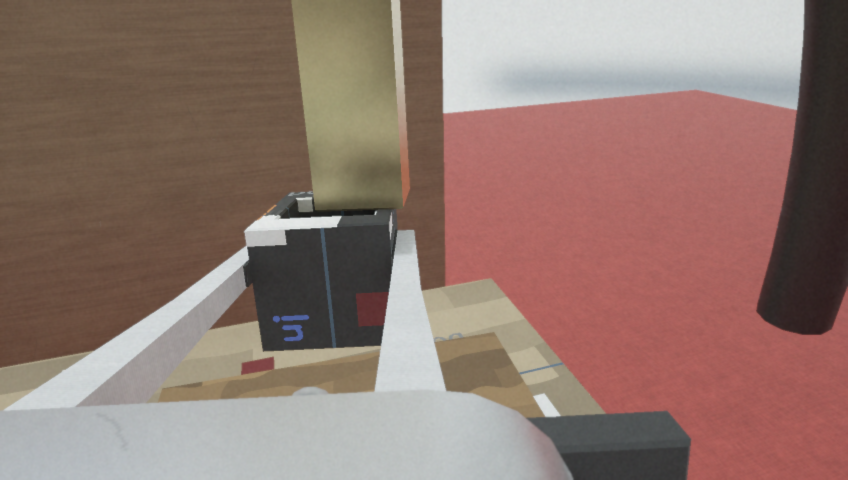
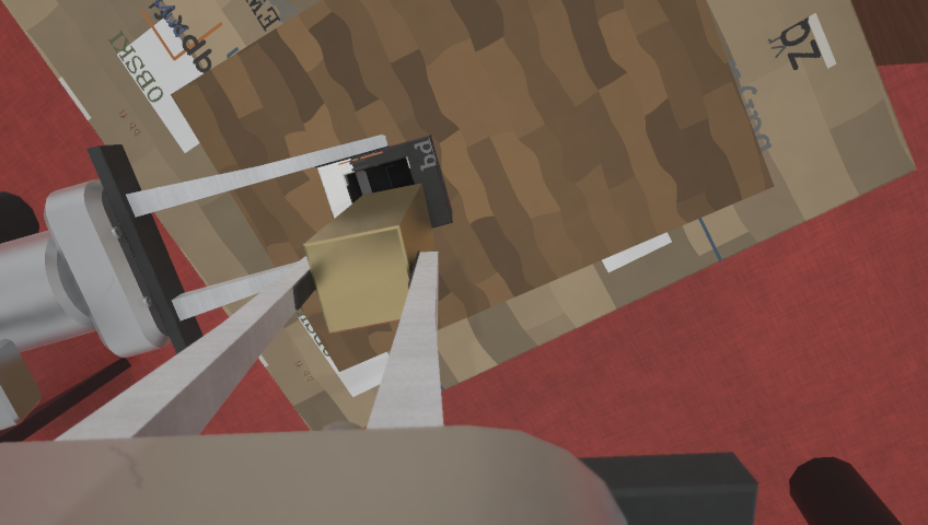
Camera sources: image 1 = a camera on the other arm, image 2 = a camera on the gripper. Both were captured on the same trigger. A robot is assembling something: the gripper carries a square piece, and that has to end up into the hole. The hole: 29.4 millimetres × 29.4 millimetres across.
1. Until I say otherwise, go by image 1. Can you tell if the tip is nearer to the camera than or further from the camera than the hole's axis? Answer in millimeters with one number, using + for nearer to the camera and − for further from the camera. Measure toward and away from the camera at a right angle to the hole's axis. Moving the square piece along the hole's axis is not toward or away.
-2
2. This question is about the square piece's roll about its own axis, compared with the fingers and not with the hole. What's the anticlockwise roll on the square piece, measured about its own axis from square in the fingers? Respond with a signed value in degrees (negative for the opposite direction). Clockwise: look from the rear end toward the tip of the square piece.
9
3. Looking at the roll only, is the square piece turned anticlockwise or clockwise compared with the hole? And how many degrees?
Clockwise, 4°
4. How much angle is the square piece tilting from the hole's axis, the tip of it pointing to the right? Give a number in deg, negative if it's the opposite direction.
0
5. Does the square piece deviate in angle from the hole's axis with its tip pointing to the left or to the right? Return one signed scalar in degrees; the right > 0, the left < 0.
0
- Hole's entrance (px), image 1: [332, 205]
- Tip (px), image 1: [366, 200]
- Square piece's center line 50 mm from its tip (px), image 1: [353, 40]
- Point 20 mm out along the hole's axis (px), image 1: [326, 143]
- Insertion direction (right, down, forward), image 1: [0.04, 0.96, 0.29]
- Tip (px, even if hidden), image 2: [399, 217]
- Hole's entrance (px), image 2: [384, 197]
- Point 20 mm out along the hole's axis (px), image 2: [379, 204]
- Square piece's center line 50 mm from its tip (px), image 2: [385, 241]
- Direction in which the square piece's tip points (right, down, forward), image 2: [-0.01, -0.25, 0.97]
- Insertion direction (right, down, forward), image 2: [-0.03, -0.25, 0.97]
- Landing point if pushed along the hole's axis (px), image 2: [399, 217]
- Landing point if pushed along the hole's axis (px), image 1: [366, 201]
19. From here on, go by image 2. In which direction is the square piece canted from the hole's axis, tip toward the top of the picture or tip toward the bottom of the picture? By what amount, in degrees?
0°
